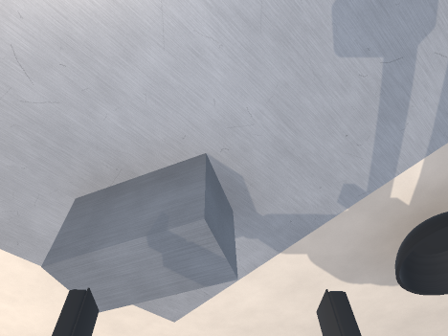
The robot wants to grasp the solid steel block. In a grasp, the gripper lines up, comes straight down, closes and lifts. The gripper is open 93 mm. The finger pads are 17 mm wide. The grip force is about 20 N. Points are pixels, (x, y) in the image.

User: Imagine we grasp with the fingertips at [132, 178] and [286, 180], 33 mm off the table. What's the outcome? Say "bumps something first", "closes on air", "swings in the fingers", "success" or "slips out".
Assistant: slips out
